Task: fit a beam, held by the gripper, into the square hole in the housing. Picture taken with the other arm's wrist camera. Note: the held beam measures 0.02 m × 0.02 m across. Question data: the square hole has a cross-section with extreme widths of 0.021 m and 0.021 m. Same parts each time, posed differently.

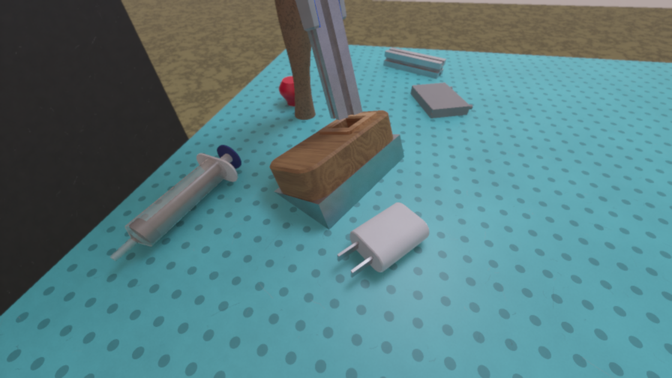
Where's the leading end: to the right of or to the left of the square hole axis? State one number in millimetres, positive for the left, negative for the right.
-1.1

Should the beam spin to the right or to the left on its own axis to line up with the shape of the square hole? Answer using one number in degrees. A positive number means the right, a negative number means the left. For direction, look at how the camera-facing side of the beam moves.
+25

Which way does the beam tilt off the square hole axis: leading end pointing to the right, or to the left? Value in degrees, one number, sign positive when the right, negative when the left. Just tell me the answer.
-3

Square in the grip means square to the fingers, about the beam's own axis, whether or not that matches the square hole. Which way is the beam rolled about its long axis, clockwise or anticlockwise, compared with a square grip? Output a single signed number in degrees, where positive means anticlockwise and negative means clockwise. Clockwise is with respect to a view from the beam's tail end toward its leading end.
-32

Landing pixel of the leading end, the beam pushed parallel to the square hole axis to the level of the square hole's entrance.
(348, 122)

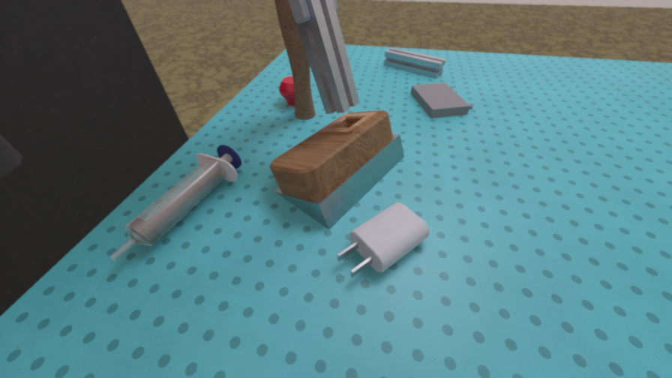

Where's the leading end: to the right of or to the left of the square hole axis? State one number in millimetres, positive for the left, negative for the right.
0.0

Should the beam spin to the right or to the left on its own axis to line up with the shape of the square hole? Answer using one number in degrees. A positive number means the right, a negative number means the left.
0

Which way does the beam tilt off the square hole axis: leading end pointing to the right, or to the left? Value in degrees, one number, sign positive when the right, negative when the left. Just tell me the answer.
0

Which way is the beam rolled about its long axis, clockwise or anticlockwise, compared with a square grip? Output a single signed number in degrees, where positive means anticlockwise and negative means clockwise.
0

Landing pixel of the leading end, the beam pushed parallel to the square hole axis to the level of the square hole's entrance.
(346, 121)

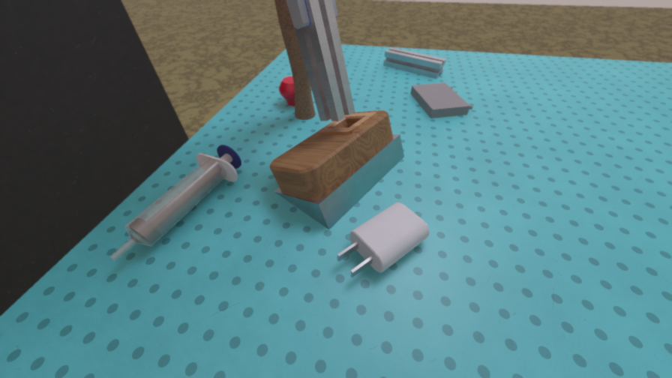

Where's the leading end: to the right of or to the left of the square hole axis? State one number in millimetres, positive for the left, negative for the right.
+5.6

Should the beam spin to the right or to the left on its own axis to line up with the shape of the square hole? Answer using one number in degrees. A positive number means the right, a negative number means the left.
0

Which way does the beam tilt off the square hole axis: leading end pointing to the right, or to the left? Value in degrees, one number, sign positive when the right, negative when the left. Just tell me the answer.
-4

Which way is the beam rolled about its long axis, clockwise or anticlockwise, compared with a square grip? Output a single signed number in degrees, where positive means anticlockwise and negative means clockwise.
0

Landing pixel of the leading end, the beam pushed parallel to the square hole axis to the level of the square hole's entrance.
(340, 126)

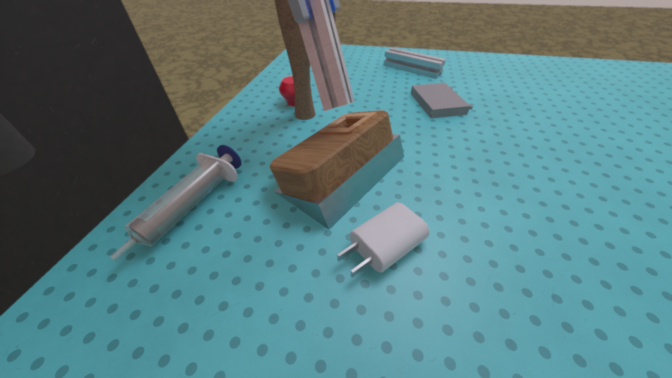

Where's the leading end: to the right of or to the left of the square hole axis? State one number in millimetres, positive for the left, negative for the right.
+1.8

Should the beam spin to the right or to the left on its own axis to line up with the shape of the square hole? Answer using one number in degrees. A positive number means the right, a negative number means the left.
-26

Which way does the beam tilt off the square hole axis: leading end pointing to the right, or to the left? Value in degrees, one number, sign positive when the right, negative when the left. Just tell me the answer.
-1

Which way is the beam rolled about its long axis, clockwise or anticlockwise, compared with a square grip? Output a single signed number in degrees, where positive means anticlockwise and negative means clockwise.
+27

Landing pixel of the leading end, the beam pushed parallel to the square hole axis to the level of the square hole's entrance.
(344, 122)

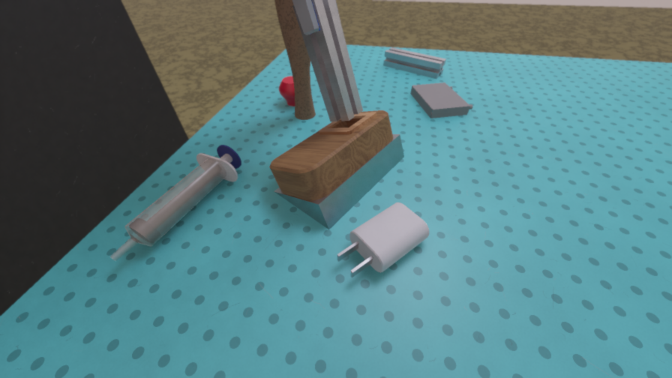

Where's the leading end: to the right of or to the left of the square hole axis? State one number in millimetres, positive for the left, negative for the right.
-1.3

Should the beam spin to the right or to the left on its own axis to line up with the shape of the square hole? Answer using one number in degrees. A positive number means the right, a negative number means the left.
-3

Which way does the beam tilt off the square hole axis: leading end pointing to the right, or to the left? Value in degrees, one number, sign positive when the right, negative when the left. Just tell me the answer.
0

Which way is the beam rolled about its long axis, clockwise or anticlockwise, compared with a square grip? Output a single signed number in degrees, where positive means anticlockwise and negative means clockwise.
-8

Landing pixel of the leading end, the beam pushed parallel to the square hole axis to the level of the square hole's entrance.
(347, 120)

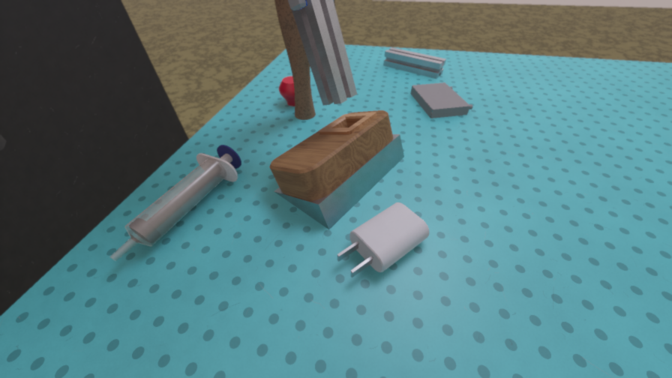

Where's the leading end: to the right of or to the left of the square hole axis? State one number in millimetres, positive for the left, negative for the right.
+0.2

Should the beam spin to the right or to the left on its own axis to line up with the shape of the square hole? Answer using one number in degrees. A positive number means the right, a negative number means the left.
0

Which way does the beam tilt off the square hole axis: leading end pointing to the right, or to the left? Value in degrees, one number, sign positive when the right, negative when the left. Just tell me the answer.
0

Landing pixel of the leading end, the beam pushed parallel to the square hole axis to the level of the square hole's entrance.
(346, 121)

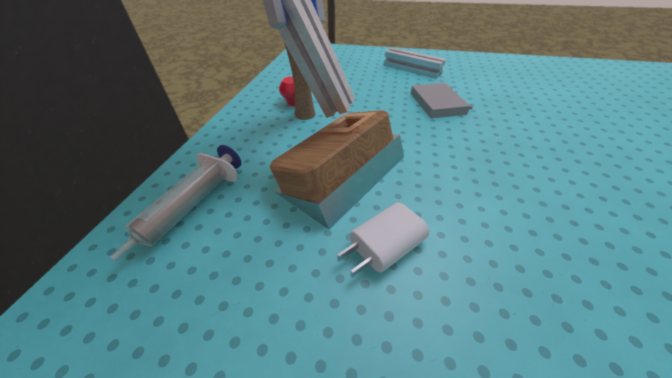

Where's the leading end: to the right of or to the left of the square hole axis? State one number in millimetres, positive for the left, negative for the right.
+1.5

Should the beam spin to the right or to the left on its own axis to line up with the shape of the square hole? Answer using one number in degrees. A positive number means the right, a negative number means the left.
-17

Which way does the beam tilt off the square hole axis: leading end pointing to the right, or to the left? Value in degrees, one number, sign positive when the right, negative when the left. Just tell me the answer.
+9

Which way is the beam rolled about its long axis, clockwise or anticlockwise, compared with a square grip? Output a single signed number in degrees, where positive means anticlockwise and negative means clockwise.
+17

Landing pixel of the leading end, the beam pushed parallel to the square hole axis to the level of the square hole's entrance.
(344, 121)

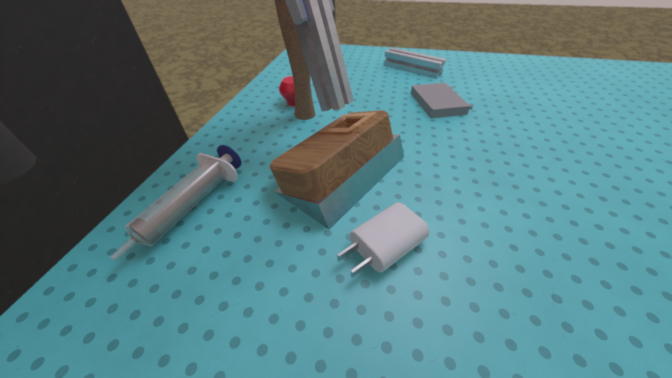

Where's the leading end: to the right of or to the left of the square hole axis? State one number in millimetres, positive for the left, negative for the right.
+3.4

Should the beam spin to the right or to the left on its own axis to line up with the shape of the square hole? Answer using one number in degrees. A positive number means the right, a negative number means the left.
-4

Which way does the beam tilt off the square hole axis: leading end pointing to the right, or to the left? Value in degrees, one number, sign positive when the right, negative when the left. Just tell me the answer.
-1

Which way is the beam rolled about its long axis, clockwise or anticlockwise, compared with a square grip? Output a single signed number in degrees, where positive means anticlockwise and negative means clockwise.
+4

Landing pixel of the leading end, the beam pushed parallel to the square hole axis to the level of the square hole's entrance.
(341, 119)
